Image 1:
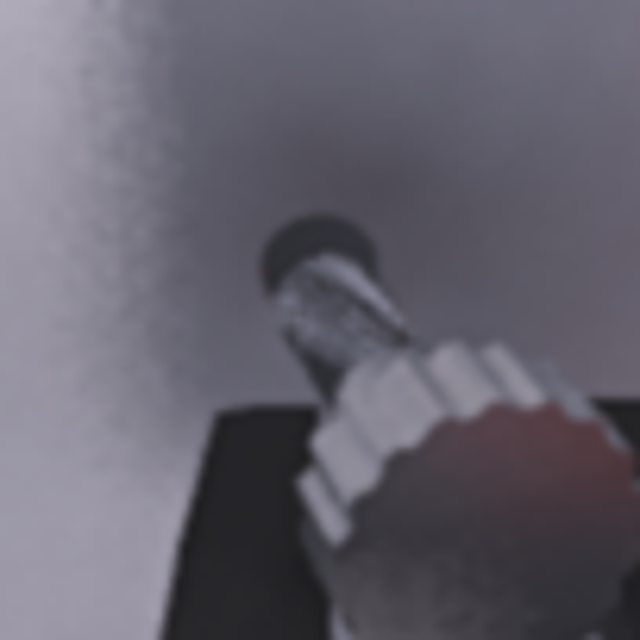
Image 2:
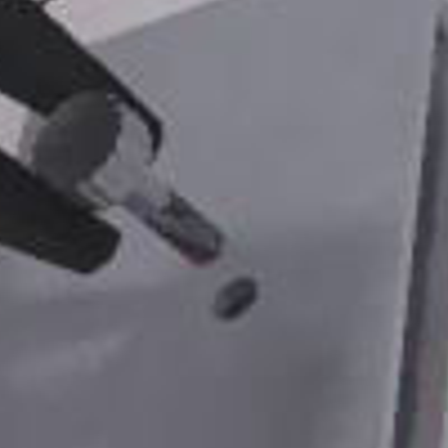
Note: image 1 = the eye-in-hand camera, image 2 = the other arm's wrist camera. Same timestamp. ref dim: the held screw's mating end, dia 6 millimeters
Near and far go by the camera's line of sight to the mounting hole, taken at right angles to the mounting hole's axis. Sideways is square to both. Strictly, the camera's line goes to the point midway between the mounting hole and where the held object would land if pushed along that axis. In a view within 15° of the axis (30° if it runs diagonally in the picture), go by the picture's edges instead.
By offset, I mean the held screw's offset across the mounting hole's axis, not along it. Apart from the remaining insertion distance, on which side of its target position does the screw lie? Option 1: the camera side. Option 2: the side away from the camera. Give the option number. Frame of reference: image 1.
1
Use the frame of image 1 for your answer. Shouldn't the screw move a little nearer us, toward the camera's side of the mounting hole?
No
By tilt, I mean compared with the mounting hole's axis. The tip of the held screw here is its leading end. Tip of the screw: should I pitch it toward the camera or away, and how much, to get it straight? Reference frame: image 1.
Away, 2°
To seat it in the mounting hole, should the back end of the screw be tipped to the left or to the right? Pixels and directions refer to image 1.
left
